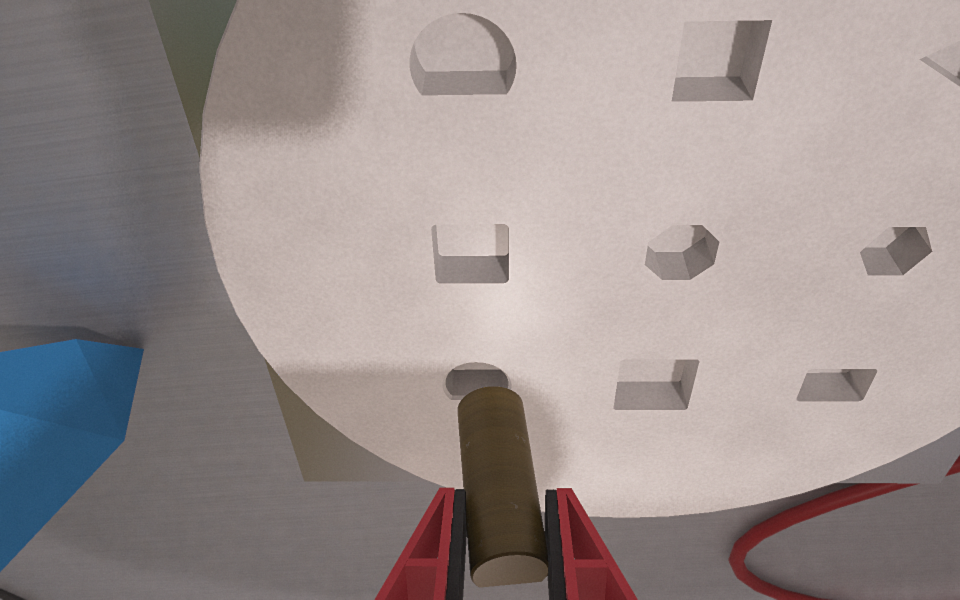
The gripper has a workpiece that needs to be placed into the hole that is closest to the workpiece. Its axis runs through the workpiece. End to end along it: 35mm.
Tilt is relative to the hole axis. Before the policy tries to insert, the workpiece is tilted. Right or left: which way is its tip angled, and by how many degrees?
Left, 6 degrees

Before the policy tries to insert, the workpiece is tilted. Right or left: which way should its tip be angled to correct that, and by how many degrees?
Right, 6 degrees

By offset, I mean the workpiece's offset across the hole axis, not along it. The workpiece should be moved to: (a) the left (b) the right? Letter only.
a

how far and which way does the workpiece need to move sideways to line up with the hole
2.8 mm left

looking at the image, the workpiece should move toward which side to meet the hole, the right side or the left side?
the left side

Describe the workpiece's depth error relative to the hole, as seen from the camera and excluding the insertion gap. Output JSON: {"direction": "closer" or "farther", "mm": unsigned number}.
{"direction": "closer", "mm": 5.0}

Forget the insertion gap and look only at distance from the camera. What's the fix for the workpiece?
Move it away from the camera.
